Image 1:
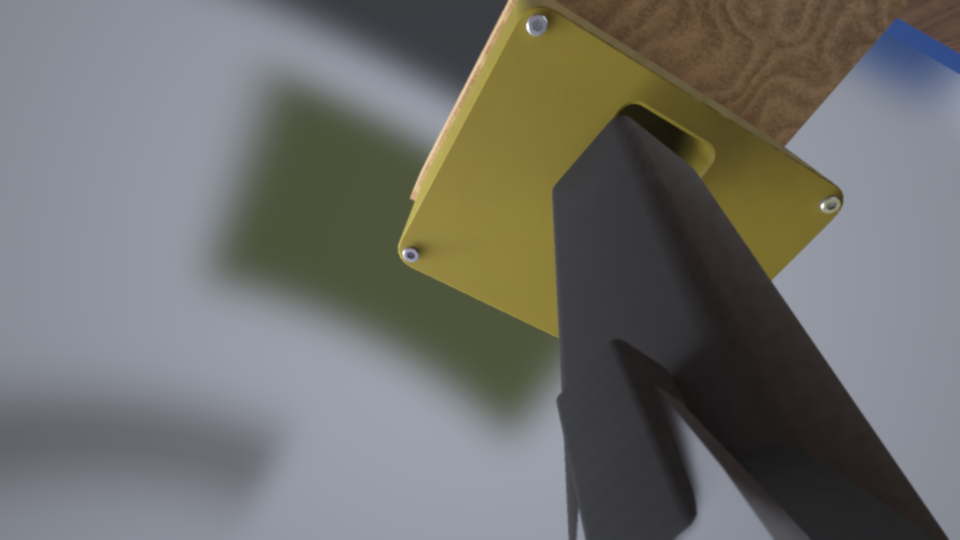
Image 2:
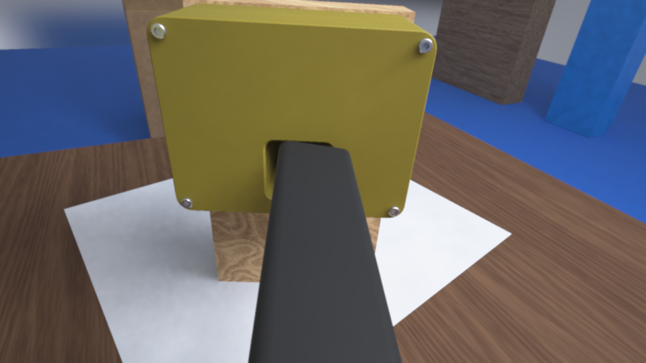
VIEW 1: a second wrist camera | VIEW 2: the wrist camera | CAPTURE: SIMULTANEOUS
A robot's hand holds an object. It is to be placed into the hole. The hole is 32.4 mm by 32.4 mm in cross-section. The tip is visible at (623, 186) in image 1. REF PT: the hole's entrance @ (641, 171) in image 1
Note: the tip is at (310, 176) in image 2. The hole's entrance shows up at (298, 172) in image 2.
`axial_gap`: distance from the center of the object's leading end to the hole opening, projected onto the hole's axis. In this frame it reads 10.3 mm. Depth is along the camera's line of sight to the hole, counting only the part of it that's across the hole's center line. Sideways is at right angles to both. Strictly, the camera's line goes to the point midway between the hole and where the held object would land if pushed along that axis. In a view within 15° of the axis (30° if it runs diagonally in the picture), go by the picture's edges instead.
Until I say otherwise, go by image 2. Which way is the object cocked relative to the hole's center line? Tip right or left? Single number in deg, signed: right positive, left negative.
-2

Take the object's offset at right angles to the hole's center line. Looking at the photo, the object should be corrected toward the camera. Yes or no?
No

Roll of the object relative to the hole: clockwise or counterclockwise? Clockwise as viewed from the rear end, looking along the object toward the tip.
Clockwise

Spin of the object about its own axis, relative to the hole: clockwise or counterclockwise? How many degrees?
Clockwise, 7°

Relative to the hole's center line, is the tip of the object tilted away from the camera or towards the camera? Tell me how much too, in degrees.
Away, 1°

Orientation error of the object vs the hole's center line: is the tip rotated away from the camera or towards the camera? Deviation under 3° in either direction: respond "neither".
neither
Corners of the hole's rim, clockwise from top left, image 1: (630, 98), (718, 152), (651, 235), (568, 189)
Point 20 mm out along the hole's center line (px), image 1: (655, 197)
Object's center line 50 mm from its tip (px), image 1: (653, 274)
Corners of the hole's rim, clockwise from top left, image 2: (264, 141), (334, 144), (329, 201), (266, 198)
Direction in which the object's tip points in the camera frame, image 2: [-0.04, -0.49, 0.87]
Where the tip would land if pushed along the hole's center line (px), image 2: (311, 165)
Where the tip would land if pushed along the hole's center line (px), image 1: (617, 173)
